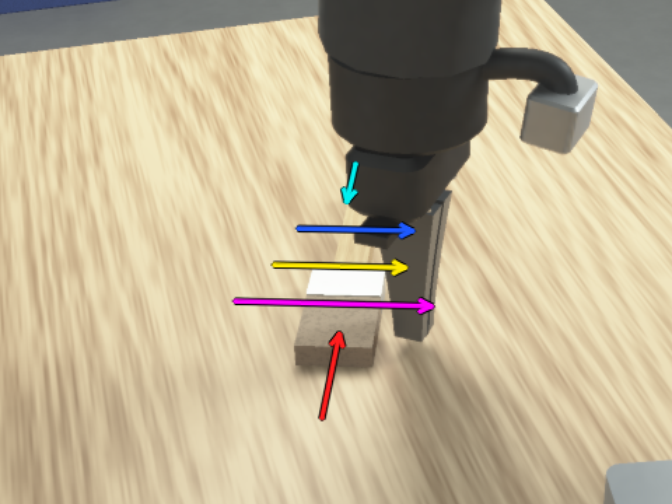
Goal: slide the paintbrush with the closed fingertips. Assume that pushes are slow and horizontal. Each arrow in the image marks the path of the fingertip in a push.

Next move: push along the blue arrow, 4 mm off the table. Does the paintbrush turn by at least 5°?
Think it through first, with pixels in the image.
The push goes from (298, 228) to (412, 230).
In the image, it goes mostly right.
The center of mass is at (349, 278).
The push's line passes above the center of mass.
Pushing right, above the center of mass, turns it clockwise.
Answer: Yes.
